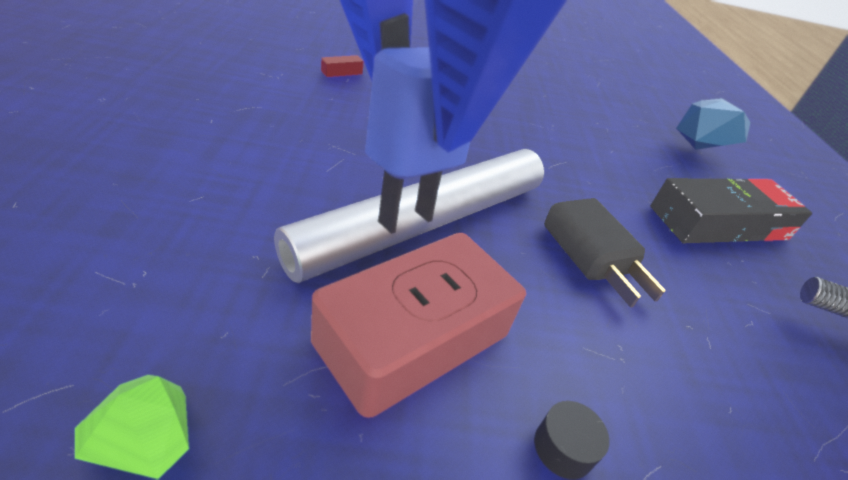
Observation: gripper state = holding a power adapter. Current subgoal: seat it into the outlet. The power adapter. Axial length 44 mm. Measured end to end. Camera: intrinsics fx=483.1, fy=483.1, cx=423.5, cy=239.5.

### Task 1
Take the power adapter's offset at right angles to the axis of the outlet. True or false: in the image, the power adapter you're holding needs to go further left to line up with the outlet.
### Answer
False

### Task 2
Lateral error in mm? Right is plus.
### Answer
-12.9 mm

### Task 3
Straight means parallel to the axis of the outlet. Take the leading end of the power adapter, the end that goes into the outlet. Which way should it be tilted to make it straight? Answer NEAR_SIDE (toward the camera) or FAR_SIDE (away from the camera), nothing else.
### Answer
FAR_SIDE
